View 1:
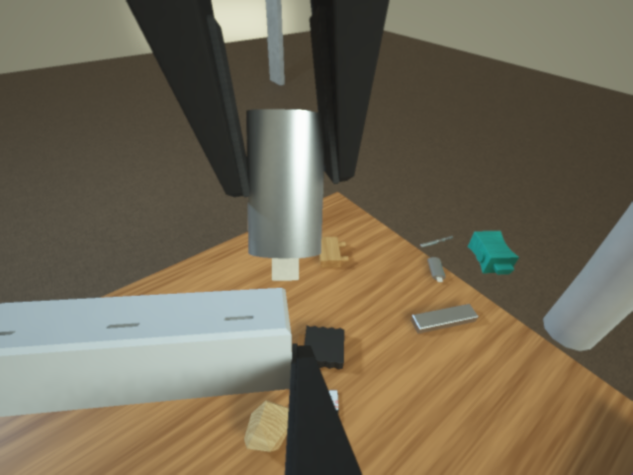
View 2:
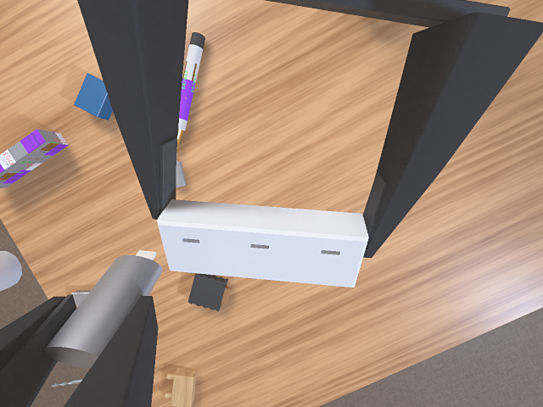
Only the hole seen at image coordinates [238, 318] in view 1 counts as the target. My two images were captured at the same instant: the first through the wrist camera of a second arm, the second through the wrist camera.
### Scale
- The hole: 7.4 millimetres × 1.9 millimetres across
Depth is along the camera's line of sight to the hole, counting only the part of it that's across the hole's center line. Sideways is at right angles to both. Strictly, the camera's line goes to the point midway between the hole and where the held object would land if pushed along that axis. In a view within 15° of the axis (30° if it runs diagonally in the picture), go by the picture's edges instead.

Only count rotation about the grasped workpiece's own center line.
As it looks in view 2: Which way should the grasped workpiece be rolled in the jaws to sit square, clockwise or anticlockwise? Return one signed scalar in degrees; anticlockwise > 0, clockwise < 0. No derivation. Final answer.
-0.8

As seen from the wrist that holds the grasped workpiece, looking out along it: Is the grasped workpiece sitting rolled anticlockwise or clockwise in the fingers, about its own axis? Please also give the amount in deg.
Anticlockwise, 0.8 deg
